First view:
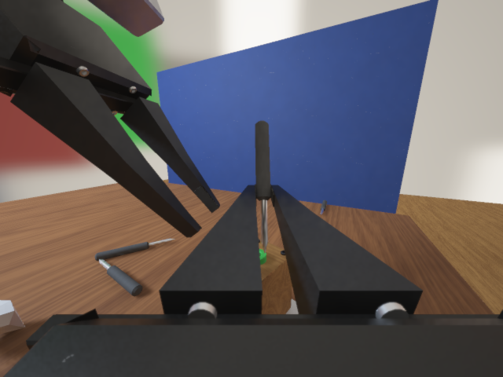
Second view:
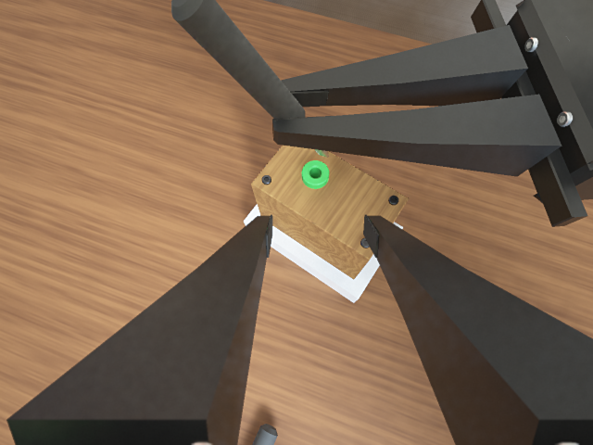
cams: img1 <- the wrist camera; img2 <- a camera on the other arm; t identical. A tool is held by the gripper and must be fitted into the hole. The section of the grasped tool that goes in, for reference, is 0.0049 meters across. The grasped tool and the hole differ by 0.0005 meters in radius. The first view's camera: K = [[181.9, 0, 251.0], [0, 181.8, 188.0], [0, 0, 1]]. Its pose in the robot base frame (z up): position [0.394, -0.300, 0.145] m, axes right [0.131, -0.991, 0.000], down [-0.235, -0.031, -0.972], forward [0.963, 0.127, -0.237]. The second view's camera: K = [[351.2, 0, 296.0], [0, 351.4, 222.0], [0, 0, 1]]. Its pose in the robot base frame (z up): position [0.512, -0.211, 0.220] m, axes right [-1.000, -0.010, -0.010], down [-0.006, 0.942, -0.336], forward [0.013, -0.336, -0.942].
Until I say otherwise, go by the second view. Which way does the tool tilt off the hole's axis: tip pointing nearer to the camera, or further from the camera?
Further
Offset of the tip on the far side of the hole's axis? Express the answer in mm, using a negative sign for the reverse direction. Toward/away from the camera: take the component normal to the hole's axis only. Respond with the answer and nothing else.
6.2
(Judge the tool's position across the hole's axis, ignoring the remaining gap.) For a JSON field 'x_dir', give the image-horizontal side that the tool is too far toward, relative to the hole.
right
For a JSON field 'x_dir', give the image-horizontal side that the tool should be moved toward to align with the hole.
left
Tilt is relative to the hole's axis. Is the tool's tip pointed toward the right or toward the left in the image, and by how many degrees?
Toward the right, 25°
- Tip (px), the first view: x=264, y=253
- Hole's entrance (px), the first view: x=257, y=253
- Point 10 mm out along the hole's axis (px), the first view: x=257, y=240
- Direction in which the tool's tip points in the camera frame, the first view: [0.01, 0.98, -0.21]
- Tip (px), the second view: x=328, y=156
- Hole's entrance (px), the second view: x=315, y=172
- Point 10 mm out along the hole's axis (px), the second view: x=316, y=161
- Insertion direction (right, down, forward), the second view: [0.01, 0.34, 0.94]
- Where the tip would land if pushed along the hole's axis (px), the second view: x=327, y=161
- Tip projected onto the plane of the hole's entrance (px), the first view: x=264, y=259
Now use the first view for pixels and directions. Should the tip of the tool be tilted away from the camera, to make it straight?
Yes
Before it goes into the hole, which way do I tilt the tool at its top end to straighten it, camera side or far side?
Camera side
